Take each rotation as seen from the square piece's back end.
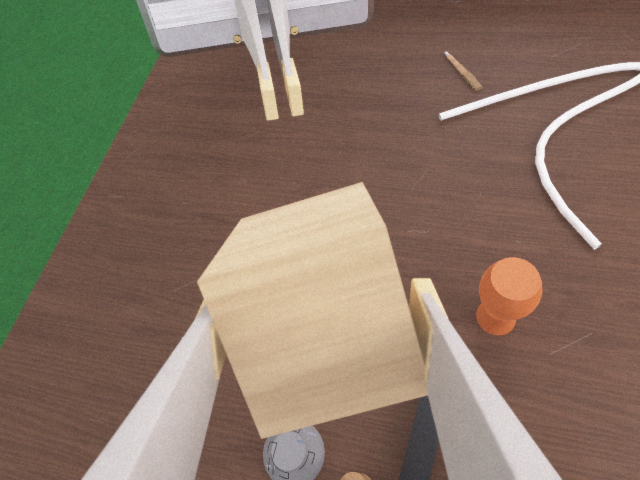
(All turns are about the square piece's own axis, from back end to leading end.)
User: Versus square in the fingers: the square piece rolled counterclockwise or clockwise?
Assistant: Counterclockwise
